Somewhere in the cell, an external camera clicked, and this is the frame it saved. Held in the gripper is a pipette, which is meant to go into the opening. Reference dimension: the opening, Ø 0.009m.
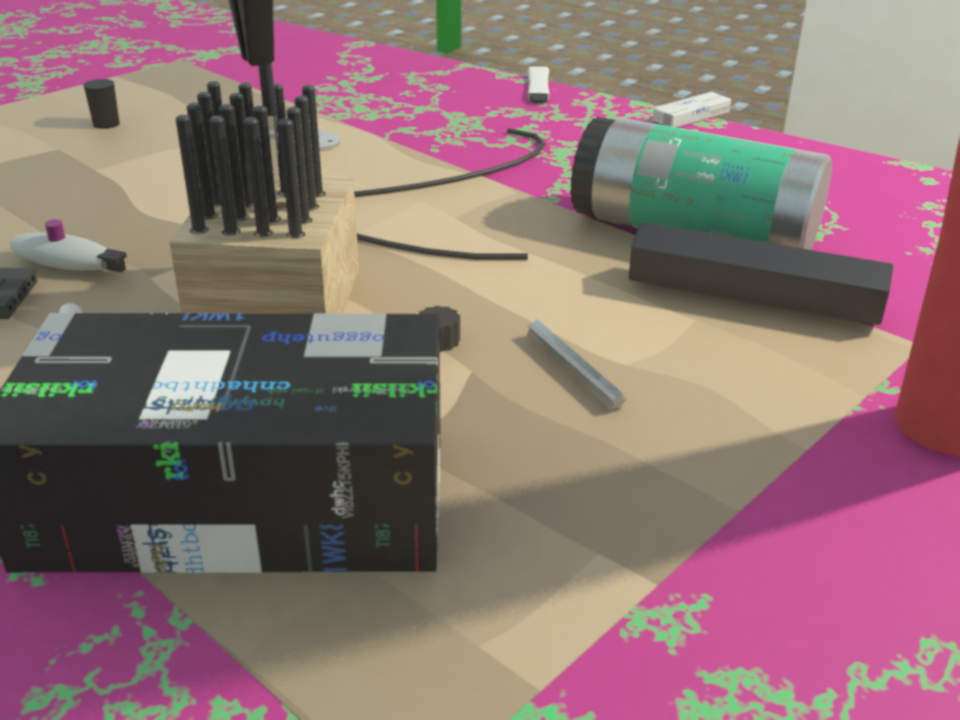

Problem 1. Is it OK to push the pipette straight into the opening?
Not yet. Move the pipette 1.3 mm to the far side. Then slide it straight in.
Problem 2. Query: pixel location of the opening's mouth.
(279, 205)
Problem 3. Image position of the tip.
(277, 186)
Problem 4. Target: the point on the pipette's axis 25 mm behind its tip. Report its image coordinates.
(272, 136)
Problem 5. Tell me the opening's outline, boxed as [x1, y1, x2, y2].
[270, 201, 288, 209]
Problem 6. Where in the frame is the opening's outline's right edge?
(288, 204)
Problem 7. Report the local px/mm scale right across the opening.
2.1
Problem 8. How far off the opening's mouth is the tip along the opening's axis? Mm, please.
10.3 mm
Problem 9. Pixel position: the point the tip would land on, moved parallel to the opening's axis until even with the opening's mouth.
(279, 206)
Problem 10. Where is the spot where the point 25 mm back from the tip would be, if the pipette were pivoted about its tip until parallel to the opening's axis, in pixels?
(272, 136)
